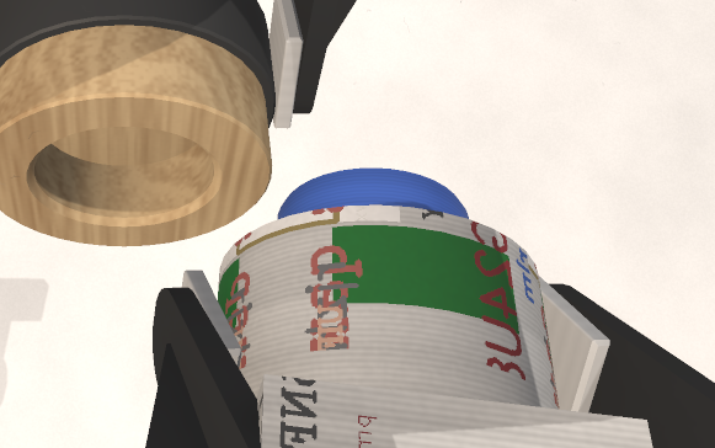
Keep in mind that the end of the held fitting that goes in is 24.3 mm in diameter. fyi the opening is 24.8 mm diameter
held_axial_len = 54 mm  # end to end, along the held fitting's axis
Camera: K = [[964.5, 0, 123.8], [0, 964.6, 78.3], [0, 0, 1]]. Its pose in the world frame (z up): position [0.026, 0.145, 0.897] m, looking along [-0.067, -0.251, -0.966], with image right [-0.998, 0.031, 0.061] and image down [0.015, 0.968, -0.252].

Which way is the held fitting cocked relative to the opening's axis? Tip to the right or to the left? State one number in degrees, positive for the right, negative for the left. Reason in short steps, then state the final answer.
Tip at [370, 216]
20 mm back along its center line: [376, 362]
If it were straight, that would be at [396, 365]
The difference has a component of 20.2 px to the left
At about 8.58 px/mm, that's 20.2 / 8.58 = 2.4 mm
Its rear end leans asin(2.4 / 20) = 7° that way, so its tip points to the right
Answer: +7
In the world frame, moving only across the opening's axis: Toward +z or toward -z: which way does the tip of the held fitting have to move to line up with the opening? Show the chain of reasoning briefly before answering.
Move to the right ≈ -32.4 mm, along [-0.98, -0.02, 0.19]
Move further from the camera ≈ -2.6 mm, along [-0.19, 0.37, -0.91]
z: -32.4 × 0.19 + -2.6 × -0.91 = -3.8 mm
Answer: -z
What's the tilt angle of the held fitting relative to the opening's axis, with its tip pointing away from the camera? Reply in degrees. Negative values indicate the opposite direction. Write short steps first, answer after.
Tip at [370, 216]
20 mm back along its center line: [376, 362]
If it were straight, that would be at [396, 365]
The difference has a component of 2.6 px nearer to the camera
At about 3.04 px/mm, that's 2.6 / 3.04 = 0.9 mm
Its rear end leans asin(0.9 / 20) = 3° that way, so its tip points further from the camera
Answer: +3
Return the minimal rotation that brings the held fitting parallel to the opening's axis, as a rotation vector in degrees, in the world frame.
[-1, -3, 7]
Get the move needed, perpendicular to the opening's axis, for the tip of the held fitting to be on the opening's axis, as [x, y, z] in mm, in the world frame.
[32.3, -0.3, -3.8]
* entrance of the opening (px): [124, 180]
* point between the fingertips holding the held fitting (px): [354, 311]
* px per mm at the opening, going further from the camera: 3.8
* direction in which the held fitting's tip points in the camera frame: [0.12, -0.78, 0.61]
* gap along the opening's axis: 6.5 mm
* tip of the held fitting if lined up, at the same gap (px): [124, 223]
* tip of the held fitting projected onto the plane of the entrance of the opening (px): [363, 173]
